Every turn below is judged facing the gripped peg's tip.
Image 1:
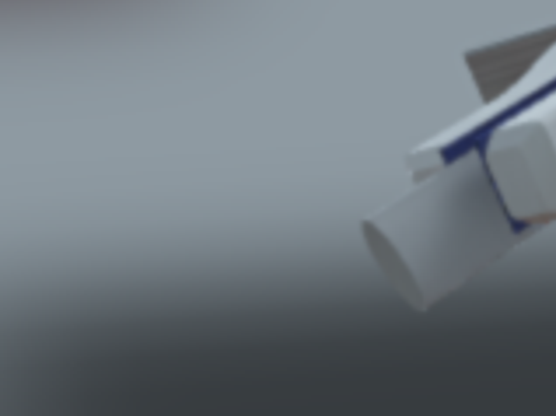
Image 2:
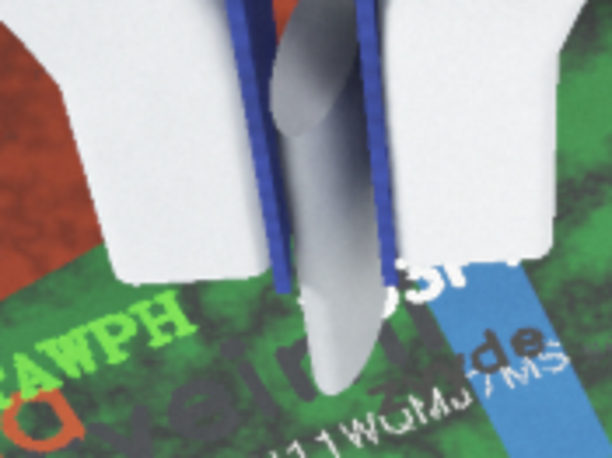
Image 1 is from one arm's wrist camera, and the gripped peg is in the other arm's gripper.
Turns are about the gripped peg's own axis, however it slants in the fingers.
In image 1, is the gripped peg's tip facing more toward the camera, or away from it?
toward

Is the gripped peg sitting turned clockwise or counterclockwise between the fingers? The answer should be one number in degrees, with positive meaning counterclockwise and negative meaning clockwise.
+15
